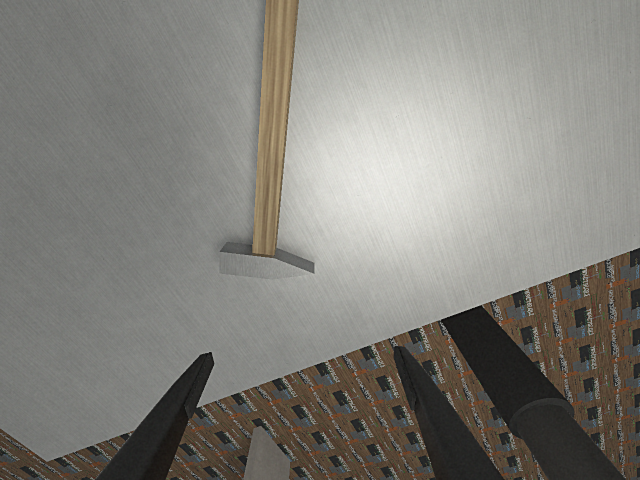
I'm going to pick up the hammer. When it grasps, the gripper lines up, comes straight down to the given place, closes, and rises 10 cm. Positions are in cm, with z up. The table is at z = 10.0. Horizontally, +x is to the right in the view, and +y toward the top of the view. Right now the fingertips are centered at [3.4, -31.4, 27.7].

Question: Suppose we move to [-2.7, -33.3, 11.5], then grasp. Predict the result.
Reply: It's held firmly, and lifts cleanly.

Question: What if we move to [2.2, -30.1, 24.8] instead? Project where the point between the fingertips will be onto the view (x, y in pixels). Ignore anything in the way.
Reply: [283, 298]

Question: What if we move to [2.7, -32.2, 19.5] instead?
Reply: [297, 280]
